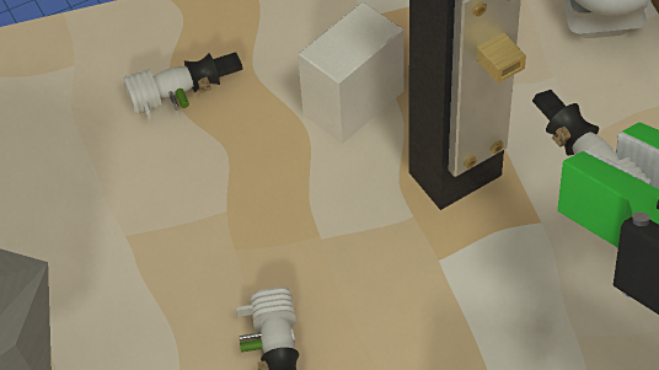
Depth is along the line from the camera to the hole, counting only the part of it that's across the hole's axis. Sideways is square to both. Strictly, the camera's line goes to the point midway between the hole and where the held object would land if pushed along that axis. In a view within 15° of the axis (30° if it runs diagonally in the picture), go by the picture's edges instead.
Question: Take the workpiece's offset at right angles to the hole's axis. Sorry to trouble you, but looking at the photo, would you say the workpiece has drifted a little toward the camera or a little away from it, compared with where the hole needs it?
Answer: toward

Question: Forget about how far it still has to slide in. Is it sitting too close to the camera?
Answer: Yes

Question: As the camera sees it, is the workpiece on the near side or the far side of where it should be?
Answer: the near side

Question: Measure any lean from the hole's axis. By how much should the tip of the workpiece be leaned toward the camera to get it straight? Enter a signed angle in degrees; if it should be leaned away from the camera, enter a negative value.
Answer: -6°

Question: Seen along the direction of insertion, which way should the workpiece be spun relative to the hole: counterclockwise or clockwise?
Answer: It should be spun counterclockwise.

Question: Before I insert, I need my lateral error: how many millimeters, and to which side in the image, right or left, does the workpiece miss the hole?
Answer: 1 mm, right

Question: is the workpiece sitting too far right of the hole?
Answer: yes
